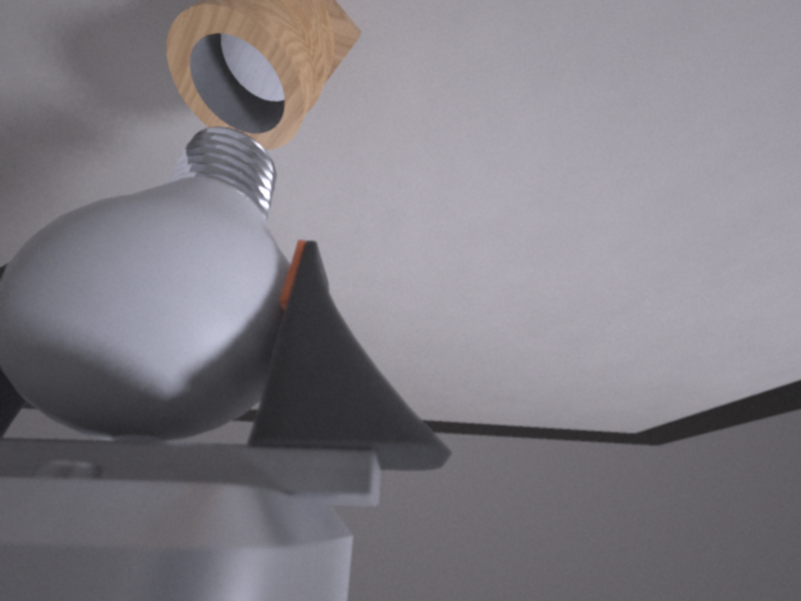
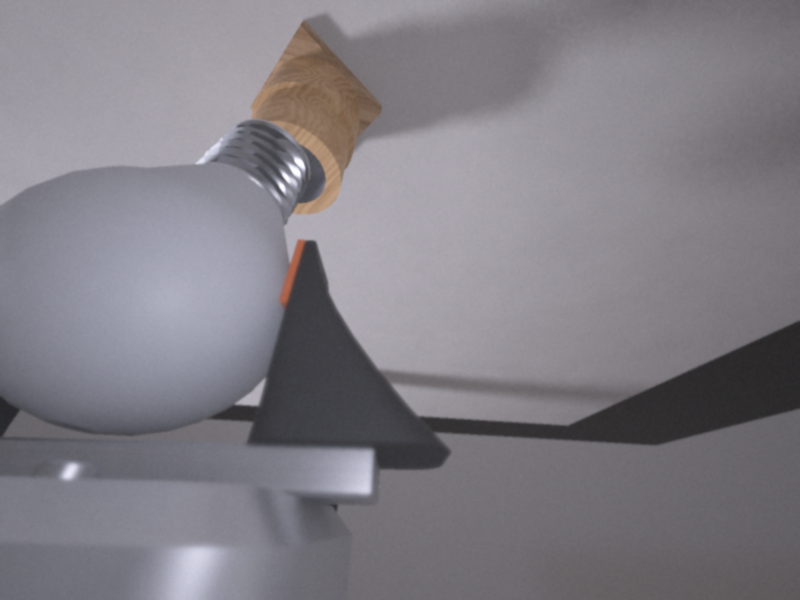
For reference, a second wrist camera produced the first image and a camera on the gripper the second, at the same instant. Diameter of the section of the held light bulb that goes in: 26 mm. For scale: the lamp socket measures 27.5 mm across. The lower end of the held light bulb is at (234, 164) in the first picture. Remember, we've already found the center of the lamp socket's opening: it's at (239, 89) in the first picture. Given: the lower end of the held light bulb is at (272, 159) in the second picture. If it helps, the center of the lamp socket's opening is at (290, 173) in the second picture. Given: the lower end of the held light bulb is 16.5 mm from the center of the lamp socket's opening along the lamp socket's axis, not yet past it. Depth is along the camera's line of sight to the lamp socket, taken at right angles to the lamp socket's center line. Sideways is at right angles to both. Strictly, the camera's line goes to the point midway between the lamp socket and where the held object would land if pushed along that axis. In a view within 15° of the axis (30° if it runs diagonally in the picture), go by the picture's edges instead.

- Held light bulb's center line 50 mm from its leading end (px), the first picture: (190, 289)
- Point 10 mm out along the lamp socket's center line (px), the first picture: (228, 103)
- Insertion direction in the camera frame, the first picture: [0.03, -0.81, 0.58]
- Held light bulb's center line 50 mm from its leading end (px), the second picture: (185, 275)
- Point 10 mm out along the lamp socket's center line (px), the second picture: (283, 189)
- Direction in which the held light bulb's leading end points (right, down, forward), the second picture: [0.14, -0.78, 0.61]
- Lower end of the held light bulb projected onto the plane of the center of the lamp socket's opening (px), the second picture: (284, 133)
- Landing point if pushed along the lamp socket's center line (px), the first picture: (250, 138)
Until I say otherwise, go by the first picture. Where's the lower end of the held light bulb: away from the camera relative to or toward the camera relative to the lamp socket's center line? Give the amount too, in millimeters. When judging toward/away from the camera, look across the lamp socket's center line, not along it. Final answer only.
Away, 12.1 mm
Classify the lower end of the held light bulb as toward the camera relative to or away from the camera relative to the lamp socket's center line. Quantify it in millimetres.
Away, 12.1 mm
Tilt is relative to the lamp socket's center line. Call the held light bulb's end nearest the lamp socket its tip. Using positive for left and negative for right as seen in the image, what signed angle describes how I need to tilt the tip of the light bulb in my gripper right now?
-6°
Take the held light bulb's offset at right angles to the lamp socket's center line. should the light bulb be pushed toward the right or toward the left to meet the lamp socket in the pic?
toward the left
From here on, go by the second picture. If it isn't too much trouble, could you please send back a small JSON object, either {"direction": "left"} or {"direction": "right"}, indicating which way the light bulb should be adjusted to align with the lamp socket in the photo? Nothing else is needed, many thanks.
{"direction": "right"}
